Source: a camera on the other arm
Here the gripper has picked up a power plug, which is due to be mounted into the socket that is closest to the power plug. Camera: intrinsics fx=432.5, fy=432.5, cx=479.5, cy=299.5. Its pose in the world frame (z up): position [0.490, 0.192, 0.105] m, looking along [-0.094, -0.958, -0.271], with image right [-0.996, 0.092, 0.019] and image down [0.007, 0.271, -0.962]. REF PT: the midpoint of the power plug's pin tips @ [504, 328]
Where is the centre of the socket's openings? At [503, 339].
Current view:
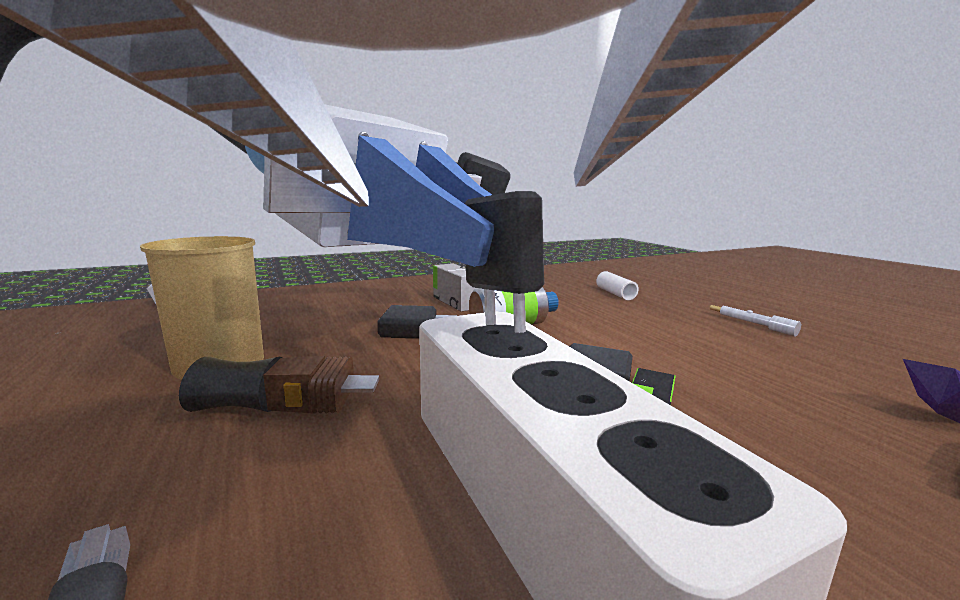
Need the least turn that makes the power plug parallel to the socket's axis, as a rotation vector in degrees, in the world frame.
[-7, -3, 0]
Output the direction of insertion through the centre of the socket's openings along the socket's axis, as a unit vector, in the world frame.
[0.00, 0.00, -1.00]
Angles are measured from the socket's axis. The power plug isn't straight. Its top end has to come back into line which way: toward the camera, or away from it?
toward
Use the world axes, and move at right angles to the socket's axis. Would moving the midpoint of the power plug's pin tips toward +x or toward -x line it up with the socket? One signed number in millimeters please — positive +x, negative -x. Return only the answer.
0.4
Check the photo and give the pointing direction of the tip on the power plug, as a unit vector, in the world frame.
[-0.06, 0.13, -0.99]
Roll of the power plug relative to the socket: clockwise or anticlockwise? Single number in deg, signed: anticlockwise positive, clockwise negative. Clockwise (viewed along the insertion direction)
9.0
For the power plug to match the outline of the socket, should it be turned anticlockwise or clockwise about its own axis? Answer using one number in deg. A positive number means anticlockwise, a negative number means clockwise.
-9.0
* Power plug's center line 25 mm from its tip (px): [502, 265]
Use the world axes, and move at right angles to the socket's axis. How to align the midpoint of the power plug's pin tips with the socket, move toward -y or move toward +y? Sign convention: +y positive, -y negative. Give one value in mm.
0.1
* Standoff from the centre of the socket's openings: 4.4 mm
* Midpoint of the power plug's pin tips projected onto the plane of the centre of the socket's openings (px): [504, 339]
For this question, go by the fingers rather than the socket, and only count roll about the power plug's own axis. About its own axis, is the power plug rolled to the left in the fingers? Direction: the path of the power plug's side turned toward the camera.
Yes
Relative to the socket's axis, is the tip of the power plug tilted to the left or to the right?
Right
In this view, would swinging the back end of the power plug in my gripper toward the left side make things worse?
Yes
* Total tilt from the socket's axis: 7.9 degrees
